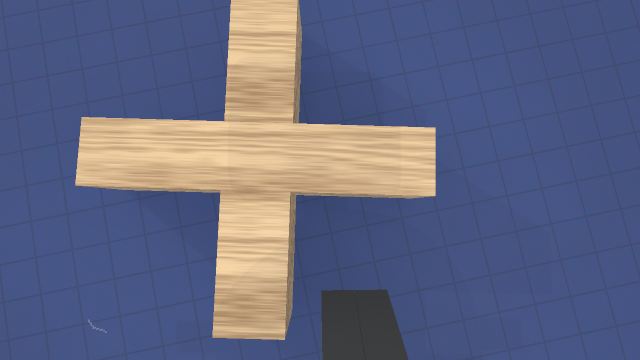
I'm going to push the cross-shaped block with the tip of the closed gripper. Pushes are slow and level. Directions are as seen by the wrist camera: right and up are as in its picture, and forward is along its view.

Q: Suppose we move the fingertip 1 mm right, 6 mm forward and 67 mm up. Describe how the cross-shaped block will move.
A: It slides, and turns counterclockwise by about 40° (seen from above).

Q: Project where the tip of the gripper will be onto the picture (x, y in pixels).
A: (354, 91)

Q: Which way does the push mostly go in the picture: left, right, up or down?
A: up

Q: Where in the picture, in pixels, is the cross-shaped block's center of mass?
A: (264, 162)

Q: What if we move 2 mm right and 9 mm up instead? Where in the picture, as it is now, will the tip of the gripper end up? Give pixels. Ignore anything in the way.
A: (359, 276)

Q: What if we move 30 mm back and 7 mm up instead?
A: (365, 329)

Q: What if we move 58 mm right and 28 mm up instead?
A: (543, 214)
